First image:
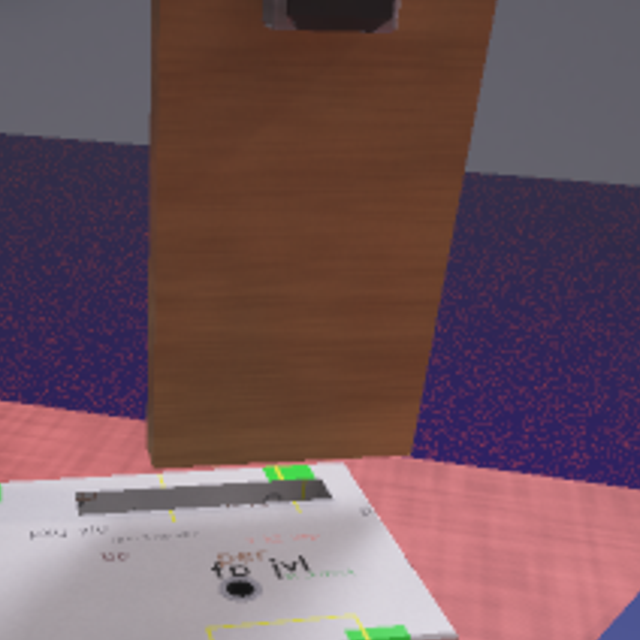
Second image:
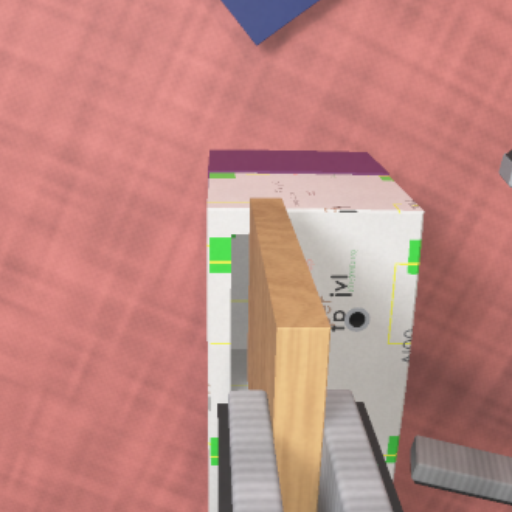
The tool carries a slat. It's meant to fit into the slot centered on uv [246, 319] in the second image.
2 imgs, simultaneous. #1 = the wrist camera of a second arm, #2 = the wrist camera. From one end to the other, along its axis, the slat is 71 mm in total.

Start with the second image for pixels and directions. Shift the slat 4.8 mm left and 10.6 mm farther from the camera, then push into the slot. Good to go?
Yes. It's already straight, so go ahead.
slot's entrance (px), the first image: (204, 495)
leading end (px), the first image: (279, 452)
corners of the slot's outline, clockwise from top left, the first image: (75, 492), (320, 477), (333, 498), (78, 515)
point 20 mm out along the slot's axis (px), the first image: (209, 382)
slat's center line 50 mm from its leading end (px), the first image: (314, 107)
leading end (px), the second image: (263, 289)
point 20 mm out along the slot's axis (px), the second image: (248, 355)
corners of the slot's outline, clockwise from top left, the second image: (231, 234), (263, 234), (259, 397), (229, 397)
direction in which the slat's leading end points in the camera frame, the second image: [-0.01, -0.39, 0.92]
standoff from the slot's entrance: 9.1 mm
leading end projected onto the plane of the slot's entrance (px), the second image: (261, 275)
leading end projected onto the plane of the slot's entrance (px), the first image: (274, 502)
